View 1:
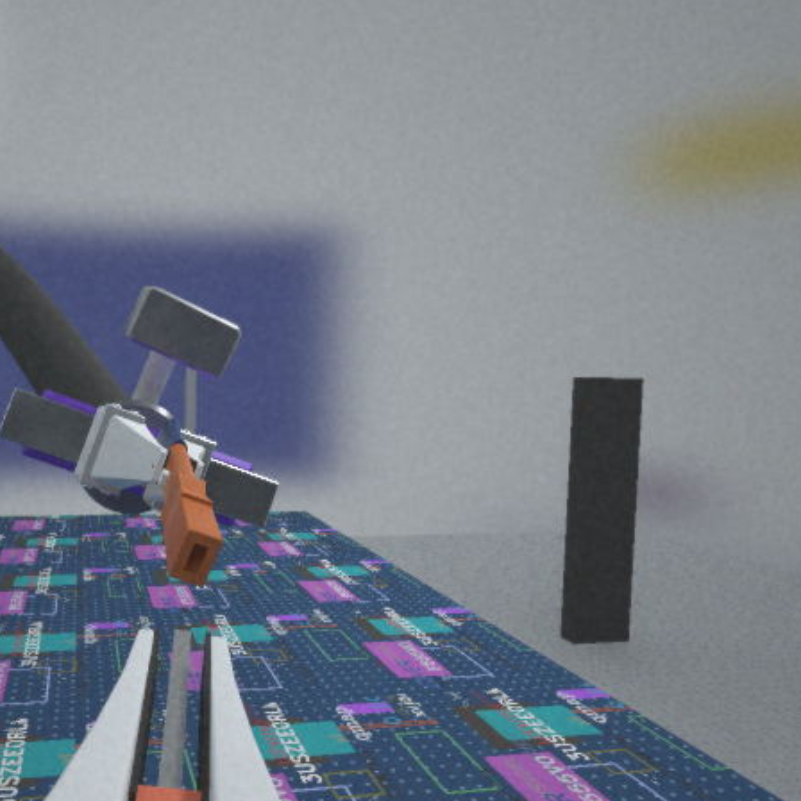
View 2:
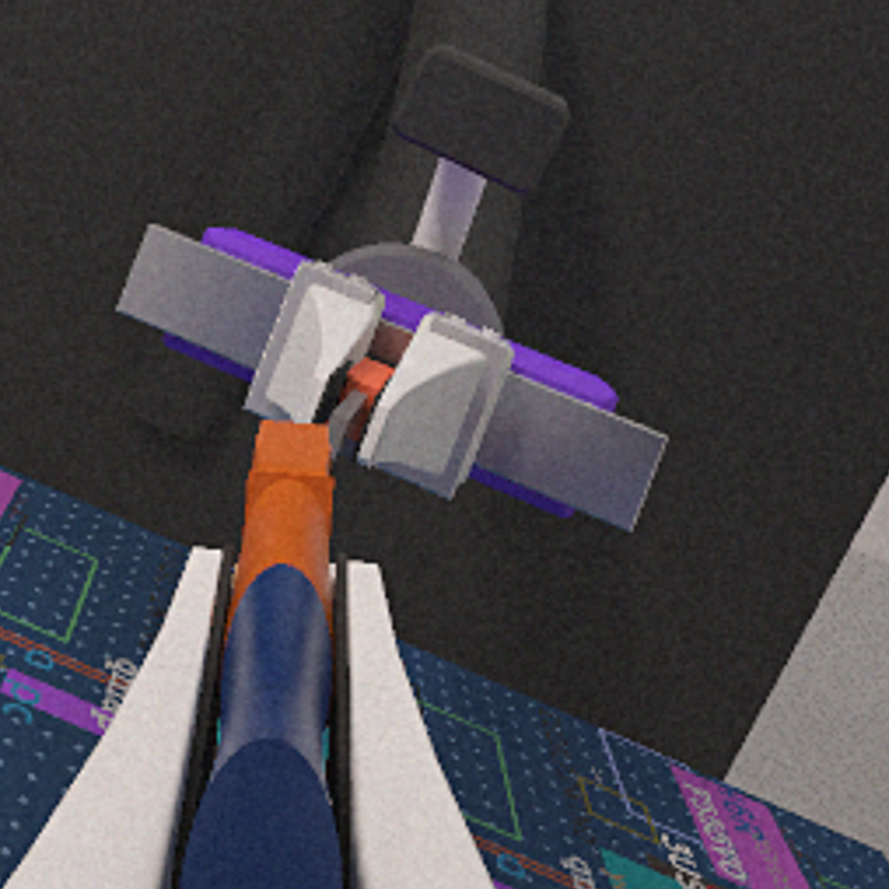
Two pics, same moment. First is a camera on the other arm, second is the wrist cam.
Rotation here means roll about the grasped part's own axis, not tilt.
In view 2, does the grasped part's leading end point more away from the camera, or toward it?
Away
